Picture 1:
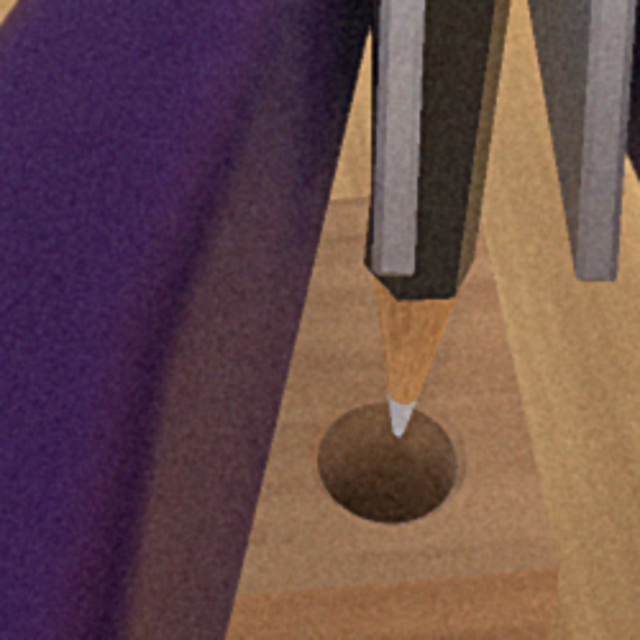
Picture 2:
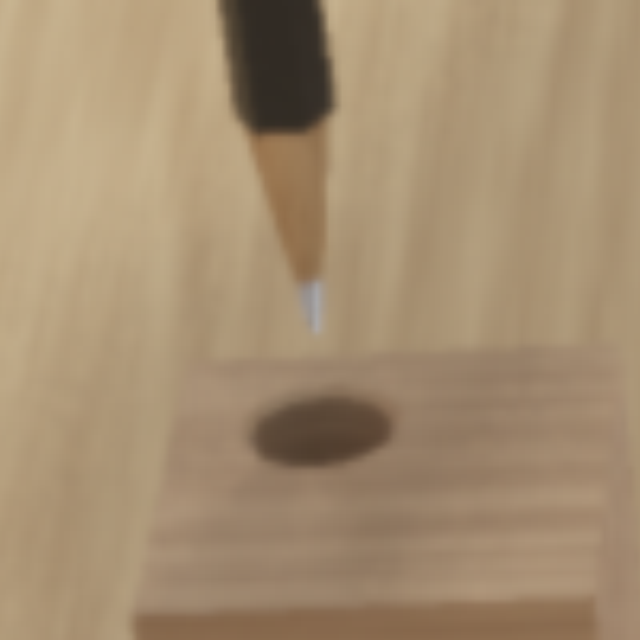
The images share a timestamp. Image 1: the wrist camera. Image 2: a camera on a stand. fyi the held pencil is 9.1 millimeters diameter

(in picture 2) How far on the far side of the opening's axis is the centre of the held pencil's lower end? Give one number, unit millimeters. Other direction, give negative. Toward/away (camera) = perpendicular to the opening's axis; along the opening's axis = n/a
3
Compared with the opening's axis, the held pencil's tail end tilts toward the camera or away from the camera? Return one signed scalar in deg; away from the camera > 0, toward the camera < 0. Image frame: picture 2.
-1
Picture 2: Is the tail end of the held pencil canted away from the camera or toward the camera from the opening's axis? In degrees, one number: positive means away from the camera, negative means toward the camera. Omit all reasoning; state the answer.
-1
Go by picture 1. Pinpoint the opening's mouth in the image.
(388, 456)
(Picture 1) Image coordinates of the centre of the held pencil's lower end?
(398, 431)
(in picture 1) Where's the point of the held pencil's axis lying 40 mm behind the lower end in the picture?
(438, 98)
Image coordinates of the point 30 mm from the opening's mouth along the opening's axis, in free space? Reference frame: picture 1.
(407, 231)
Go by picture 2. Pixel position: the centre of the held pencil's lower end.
(315, 330)
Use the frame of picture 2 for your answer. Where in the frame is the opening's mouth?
(321, 425)
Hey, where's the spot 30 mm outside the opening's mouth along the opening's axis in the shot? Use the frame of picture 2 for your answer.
(289, 120)
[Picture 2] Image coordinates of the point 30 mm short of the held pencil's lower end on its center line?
(273, 26)
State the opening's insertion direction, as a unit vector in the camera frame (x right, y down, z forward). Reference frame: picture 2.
[0.06, 0.92, 0.38]
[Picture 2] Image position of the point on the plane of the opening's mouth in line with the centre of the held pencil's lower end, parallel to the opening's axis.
(323, 408)
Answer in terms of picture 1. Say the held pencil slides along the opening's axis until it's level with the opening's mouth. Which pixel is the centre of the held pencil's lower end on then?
(393, 485)
